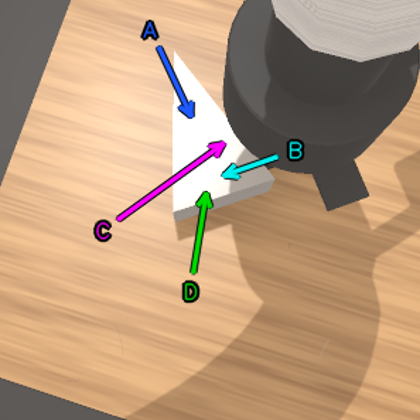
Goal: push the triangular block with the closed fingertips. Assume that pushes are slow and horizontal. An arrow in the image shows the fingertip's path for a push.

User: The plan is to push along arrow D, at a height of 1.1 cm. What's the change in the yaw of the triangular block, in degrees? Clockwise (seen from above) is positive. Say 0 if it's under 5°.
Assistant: 0
